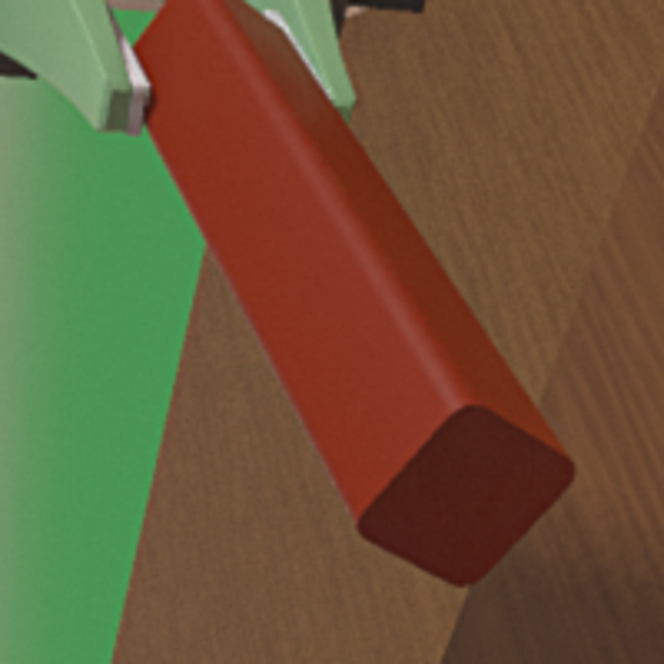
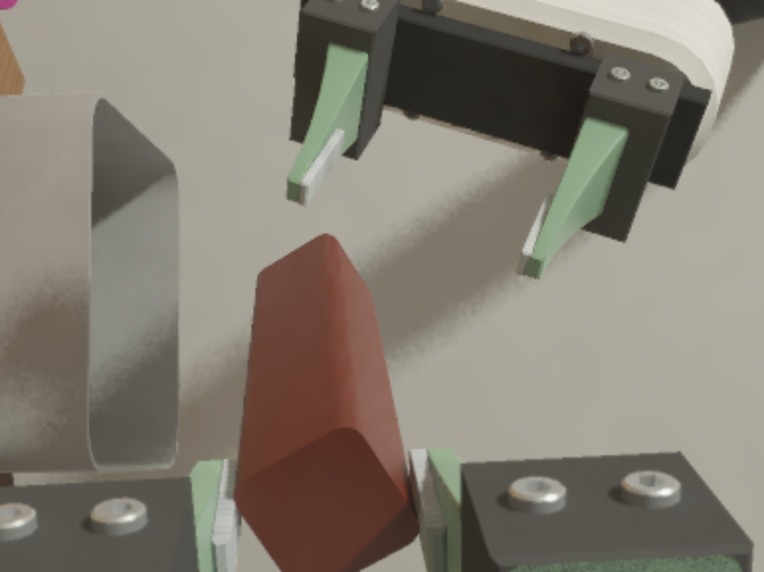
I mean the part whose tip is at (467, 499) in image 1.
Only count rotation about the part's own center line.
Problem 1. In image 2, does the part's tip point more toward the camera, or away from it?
Away
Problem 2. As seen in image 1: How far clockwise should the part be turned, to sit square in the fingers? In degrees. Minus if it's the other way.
-28
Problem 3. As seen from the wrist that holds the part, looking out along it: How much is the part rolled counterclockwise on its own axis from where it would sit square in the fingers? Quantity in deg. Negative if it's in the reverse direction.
+28
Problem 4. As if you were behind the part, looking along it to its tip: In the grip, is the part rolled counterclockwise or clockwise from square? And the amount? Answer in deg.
28° counterclockwise
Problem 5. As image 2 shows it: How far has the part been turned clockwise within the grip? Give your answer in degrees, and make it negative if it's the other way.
-28
